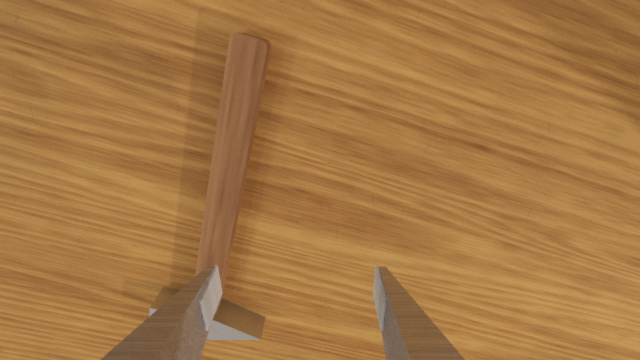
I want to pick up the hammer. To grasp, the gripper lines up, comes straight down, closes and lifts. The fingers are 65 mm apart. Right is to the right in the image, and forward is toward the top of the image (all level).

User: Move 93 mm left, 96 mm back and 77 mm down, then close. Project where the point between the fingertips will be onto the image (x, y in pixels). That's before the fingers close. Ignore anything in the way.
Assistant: [187, 305]

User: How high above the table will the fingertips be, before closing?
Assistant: 14 mm

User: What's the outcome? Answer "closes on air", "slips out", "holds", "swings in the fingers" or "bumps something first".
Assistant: holds

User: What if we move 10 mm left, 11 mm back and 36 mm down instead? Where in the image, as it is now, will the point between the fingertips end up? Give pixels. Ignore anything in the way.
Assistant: [284, 247]

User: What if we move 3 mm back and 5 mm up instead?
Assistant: [296, 294]
